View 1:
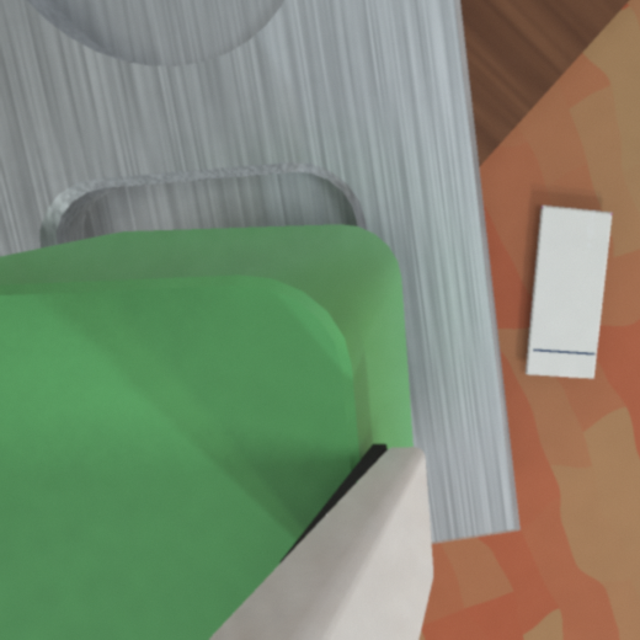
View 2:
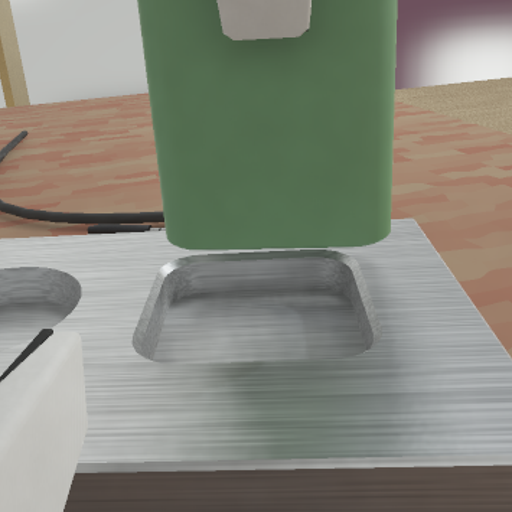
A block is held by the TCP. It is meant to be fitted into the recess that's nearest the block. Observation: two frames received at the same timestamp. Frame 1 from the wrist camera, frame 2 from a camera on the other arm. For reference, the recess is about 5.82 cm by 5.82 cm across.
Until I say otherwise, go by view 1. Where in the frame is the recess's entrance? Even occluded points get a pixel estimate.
[223, 322]
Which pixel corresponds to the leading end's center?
[252, 379]
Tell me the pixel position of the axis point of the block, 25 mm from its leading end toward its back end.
[208, 425]
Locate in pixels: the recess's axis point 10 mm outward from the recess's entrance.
[208, 332]
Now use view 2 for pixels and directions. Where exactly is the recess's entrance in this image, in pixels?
[256, 296]
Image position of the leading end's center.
[279, 210]
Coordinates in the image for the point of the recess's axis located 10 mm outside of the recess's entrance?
[253, 264]
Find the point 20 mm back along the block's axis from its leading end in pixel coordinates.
[275, 139]
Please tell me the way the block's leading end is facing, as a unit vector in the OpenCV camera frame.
[0.07, 0.93, 0.37]
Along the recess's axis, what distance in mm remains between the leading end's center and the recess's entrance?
21.7 mm
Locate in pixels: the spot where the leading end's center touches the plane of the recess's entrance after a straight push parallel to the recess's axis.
[282, 279]
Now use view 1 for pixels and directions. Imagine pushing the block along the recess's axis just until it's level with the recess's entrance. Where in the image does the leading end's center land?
[280, 351]
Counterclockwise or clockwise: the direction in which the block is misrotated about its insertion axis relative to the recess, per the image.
clockwise
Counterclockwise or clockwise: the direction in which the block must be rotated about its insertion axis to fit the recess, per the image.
counterclockwise
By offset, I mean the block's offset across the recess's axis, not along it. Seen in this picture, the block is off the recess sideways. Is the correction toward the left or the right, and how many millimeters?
Toward the left, 10.6 mm
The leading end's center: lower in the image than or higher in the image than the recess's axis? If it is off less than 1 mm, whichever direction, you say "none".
Lower
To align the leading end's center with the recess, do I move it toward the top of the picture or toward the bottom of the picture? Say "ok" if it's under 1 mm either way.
Up
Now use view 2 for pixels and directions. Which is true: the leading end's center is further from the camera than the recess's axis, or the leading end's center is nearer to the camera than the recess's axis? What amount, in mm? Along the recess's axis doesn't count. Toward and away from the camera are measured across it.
9.9 mm further
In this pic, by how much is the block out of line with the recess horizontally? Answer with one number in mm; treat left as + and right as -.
-7.7 mm
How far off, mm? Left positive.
-7.7 mm
